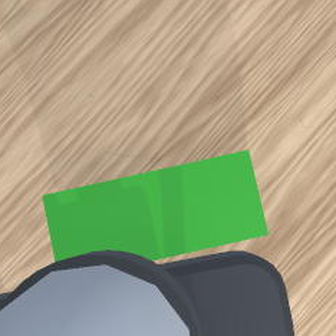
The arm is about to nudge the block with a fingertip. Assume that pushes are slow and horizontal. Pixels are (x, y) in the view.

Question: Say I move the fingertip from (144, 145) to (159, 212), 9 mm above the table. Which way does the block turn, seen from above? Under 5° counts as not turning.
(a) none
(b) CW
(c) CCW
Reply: a
